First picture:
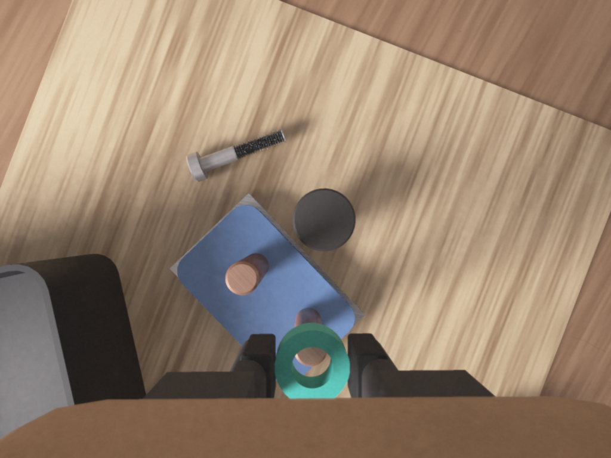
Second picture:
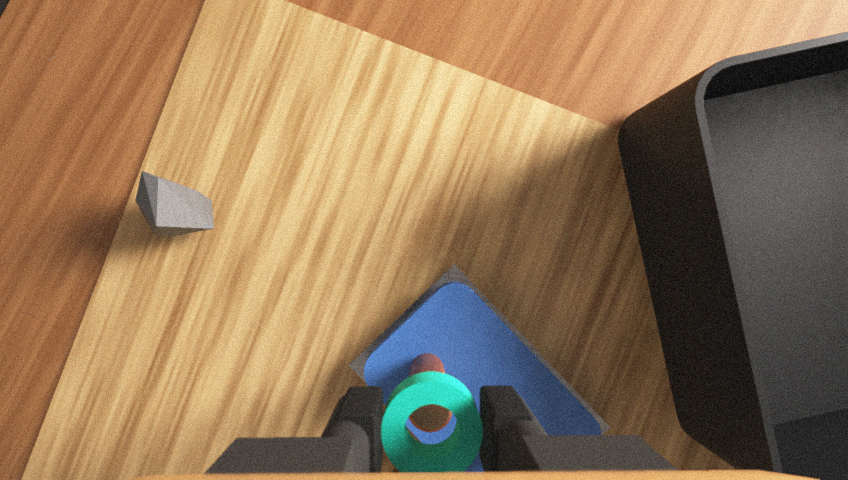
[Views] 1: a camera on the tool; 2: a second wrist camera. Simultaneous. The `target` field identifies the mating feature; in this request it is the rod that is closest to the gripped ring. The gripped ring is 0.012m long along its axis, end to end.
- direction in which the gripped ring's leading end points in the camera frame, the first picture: [-0.01, -0.01, 1.00]
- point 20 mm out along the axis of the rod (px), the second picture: (431, 433)
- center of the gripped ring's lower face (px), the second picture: (430, 418)
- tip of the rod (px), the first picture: (310, 350)
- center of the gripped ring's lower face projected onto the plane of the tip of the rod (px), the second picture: (430, 409)
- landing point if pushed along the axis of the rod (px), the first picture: (310, 351)
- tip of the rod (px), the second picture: (430, 410)
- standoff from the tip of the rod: 8.2 mm
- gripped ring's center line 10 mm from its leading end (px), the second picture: (431, 430)
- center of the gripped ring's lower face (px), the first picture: (311, 357)
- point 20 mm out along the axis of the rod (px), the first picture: (312, 367)

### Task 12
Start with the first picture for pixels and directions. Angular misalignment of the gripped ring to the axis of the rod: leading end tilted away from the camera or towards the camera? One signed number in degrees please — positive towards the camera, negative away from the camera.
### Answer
0
